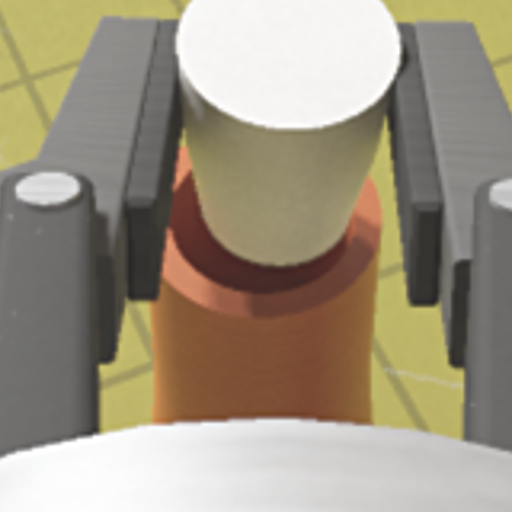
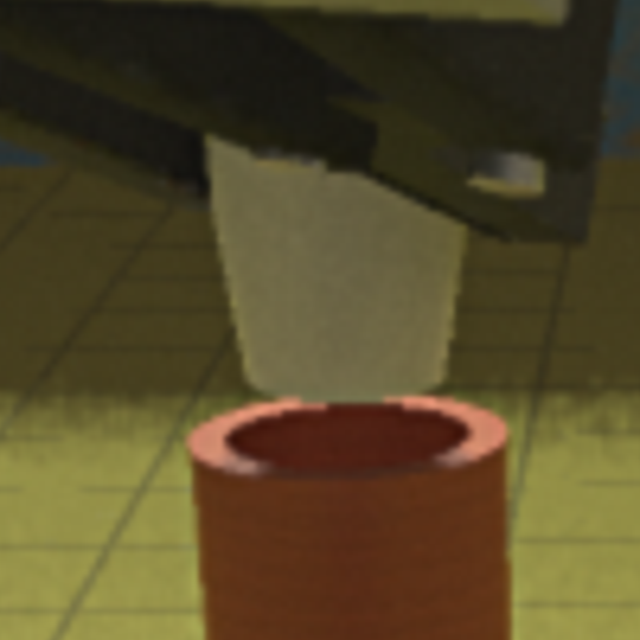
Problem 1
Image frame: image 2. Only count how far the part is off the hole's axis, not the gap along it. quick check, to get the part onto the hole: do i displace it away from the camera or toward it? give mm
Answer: away from the camera, 2.6 mm
